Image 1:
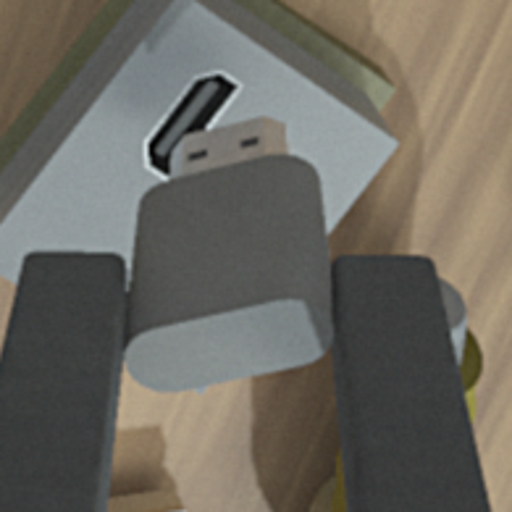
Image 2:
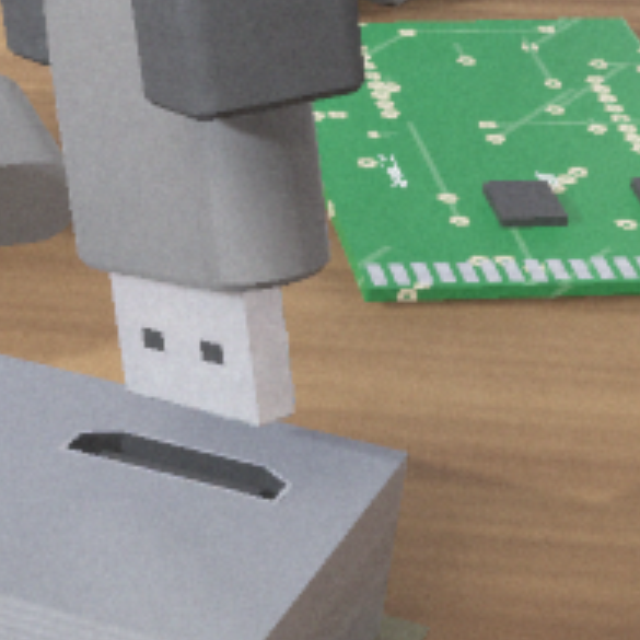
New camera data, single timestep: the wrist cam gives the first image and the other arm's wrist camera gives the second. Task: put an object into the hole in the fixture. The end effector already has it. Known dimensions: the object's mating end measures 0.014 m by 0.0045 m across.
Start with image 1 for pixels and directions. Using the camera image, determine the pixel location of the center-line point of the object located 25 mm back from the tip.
[228, 315]
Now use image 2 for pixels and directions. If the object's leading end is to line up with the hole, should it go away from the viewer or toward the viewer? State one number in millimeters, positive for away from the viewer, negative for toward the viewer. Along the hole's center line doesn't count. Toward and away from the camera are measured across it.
+3.8
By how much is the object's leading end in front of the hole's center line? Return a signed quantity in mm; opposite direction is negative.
+3.8
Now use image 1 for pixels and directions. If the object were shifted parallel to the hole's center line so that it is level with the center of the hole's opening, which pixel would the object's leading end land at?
[221, 115]
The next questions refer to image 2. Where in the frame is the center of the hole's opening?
[179, 461]
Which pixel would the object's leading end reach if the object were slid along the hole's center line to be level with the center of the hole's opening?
[207, 488]
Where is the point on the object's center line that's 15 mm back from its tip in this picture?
[188, 171]
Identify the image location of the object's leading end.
[219, 401]
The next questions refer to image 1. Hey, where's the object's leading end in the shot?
[229, 139]
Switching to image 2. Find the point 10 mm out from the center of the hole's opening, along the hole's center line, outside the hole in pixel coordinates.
[197, 319]
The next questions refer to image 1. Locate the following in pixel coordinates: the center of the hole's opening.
[187, 121]
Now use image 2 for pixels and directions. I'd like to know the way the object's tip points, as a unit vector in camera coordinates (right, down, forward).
[0.15, 0.96, 0.26]
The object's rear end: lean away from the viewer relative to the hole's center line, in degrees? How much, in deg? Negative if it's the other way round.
+4
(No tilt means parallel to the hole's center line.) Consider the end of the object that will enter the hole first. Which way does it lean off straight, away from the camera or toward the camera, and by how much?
Toward the camera, 4°
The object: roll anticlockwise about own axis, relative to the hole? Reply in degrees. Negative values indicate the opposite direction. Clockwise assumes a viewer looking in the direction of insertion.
-34
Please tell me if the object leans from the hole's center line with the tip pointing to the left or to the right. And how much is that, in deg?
Right, 14°
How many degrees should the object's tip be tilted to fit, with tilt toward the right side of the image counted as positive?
-14°
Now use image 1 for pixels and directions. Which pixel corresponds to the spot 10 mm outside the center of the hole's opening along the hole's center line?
[198, 163]
